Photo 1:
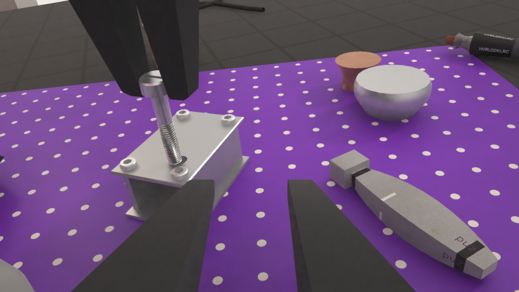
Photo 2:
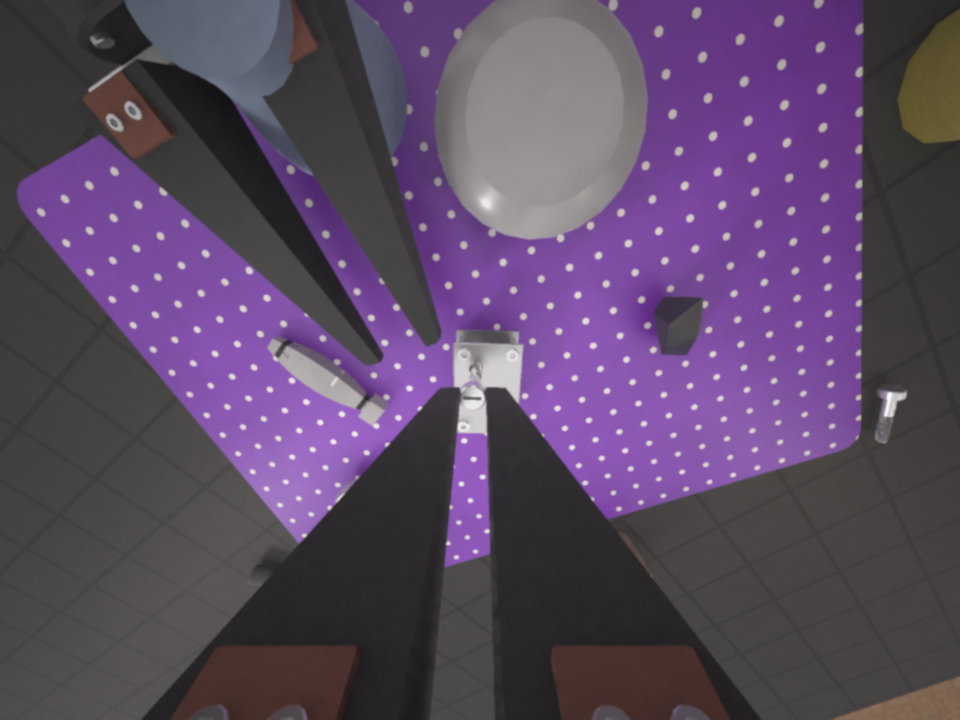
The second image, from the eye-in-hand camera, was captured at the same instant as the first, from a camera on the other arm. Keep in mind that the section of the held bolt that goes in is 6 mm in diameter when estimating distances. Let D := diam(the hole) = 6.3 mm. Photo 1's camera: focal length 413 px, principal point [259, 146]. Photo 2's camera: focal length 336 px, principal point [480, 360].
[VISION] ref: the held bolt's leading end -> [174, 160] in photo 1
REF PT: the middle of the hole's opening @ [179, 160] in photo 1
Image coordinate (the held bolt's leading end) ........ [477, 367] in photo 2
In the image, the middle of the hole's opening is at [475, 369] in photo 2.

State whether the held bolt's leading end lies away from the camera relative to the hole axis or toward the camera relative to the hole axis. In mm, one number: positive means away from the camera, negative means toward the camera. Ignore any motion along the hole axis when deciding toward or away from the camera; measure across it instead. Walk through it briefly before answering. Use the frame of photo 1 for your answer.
Photo 1: tip at [174, 160], hole at [179, 160]
Photo 2: tip at [477, 367], hole at [475, 369]
Let g be the gap along the axis, d the offset away from photo 1's camera, and s the offset to the right in photo 1
s ≈ -1.9 mm
In photo 1 it looks 0.2 mm out along the axis: 0.85 g + 0.53 d = 0.2
In photo 2 it looks 1.4 mm across the axis (right is positive): 0.65 d - 0.76 s = 1.4
Solving: g = 0.3 mm, d = -0.1 mm
So: -0.1

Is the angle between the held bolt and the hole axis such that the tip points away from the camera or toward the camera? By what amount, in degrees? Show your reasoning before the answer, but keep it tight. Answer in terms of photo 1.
If it were straight, the held bolt would be seen about 58° from end-on
It's seen about 54° from end-on
Its rear end leans 58 - 54 = 4° toward the camera, so its tip points away from the camera
So: 4 degrees away

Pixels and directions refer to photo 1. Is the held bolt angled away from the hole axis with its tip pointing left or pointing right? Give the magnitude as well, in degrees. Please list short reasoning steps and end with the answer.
Tip at [174, 160]
30 mm back along its center line: [158, 96]
If it were straight, that would be at [157, 94]
The difference has a component of 0.7 px right
At about 2.78 px/mm, that's 0.7 / 2.78 = 0.3 mm
Its rear end leans asin(0.3 / 30) = 1° that way, so its tip points left
So: 1 degree left
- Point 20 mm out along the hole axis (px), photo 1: [168, 117]
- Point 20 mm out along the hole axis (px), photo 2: [474, 386]
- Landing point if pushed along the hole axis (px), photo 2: [477, 367]
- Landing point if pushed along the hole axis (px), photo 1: [175, 161]

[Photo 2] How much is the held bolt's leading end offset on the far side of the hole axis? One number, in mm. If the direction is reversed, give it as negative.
-1.3

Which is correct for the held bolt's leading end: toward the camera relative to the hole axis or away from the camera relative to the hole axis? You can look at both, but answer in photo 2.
Toward
